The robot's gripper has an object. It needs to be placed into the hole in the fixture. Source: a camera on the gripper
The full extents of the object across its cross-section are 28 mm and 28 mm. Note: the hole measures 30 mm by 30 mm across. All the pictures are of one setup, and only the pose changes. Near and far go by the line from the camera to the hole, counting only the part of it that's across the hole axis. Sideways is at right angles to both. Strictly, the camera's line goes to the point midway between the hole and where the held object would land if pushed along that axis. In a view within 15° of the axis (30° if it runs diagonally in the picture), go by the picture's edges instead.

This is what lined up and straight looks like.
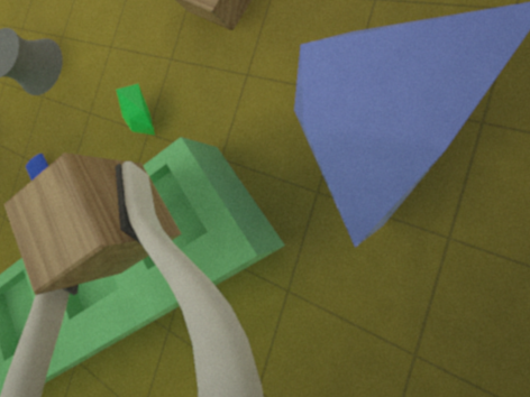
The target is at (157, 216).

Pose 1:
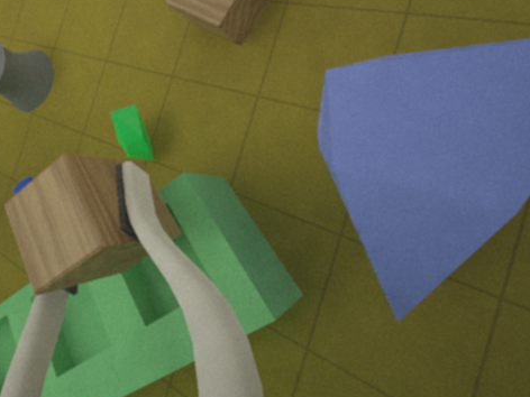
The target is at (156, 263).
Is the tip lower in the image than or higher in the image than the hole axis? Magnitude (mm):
Higher, 16 mm
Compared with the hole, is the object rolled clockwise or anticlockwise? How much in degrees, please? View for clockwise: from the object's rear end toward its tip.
0°
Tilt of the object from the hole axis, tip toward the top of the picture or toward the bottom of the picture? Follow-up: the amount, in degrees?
0°
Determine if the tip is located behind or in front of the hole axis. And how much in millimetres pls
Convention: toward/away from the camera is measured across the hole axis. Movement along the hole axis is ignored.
Behind, 5 mm
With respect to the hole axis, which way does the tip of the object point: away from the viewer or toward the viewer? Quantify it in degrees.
0°
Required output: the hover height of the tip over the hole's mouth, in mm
2 mm

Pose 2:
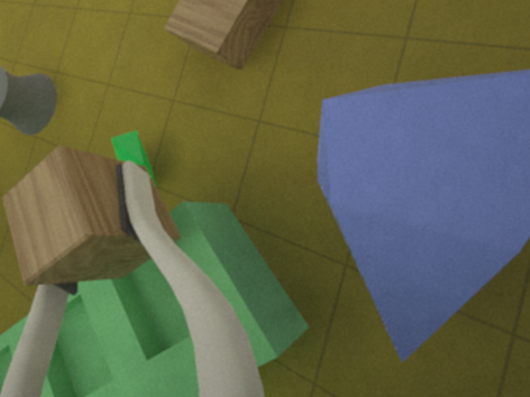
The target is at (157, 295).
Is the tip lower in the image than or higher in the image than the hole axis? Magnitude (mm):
Higher, 25 mm
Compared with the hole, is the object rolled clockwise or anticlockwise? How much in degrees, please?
Clockwise, 1°
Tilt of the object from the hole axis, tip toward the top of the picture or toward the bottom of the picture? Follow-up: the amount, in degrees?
Down, 4°
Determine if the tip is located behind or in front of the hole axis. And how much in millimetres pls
Behind, 1 mm
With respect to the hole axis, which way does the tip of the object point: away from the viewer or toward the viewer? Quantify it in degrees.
Toward, 3°
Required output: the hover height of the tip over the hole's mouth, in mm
4 mm

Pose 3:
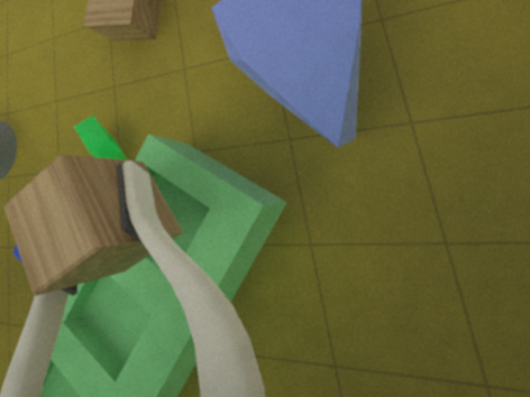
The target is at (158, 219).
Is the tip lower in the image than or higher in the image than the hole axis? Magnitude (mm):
Higher, 2 mm
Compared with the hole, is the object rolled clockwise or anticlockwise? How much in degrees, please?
Clockwise, 26°
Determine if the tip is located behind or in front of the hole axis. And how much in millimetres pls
Behind, 3 mm
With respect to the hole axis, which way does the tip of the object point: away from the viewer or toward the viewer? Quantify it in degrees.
Toward, 4°
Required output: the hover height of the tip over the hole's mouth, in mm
13 mm

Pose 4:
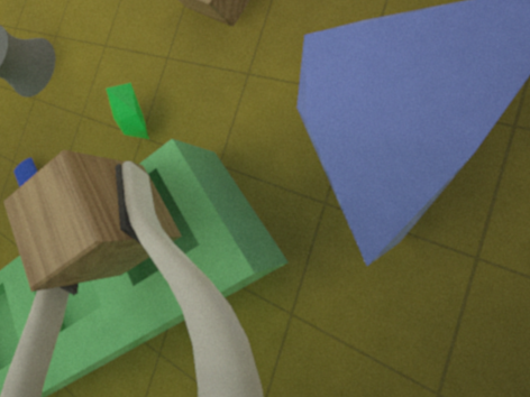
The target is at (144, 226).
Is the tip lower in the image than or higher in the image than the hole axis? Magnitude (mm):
Higher, 2 mm
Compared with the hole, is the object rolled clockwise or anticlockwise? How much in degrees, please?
0°
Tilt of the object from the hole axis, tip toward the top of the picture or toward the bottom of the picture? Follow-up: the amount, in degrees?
0°
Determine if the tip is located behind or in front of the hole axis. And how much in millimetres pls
Behind, 3 mm
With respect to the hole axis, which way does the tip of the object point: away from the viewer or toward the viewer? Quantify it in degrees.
0°
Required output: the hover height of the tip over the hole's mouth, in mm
2 mm

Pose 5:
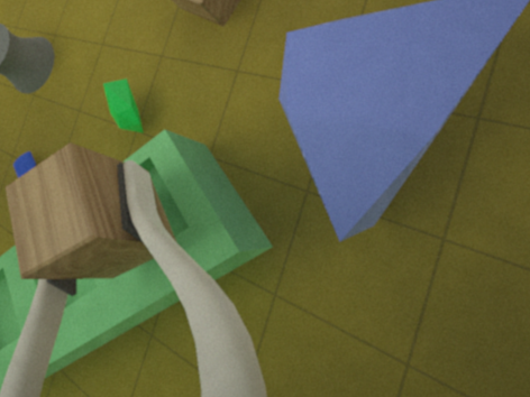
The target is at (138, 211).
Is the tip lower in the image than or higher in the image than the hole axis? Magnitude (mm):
Lower, 5 mm
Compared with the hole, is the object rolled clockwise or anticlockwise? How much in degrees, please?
Clockwise, 5°
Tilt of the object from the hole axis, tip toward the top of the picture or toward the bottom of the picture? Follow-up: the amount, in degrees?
Down, 5°
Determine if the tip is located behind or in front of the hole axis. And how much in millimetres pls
In front, 3 mm
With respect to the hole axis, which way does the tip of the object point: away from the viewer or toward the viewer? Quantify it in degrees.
Toward, 1°
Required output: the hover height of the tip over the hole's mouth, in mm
9 mm

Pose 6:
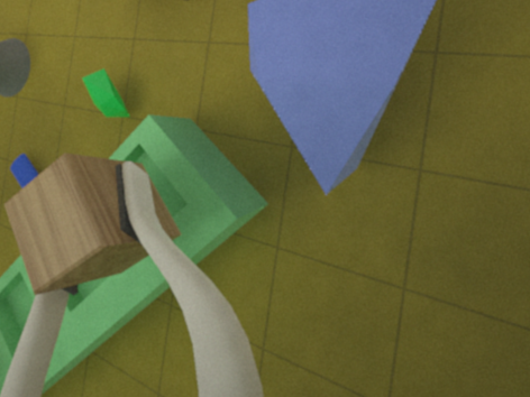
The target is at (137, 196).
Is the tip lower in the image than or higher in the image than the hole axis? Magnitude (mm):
Lower, 7 mm
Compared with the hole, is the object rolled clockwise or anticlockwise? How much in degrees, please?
Clockwise, 7°
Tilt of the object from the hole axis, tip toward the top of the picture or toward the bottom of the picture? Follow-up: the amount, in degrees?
Down, 6°
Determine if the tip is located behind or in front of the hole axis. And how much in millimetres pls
In front, 4 mm
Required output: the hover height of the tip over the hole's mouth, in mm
13 mm

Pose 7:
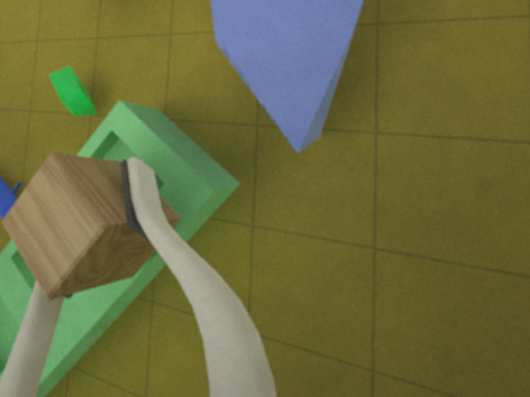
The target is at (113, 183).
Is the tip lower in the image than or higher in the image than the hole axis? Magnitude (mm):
Lower, 14 mm
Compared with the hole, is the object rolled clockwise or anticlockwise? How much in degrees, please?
Anticlockwise, 2°
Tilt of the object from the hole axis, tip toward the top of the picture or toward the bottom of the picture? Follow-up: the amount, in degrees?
Down, 6°
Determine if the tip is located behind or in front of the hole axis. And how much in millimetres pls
In front, 8 mm
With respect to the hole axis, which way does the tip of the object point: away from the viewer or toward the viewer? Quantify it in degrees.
Toward, 4°
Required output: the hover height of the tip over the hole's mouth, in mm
5 mm
